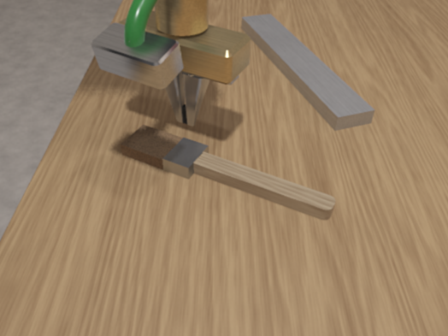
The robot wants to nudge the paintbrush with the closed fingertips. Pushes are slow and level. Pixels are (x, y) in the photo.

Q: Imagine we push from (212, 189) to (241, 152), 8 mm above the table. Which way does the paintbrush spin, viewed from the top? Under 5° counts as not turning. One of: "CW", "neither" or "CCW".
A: CCW

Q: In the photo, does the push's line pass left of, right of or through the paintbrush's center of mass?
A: Right of it

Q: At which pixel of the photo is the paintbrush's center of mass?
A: (209, 166)

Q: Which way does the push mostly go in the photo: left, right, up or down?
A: up
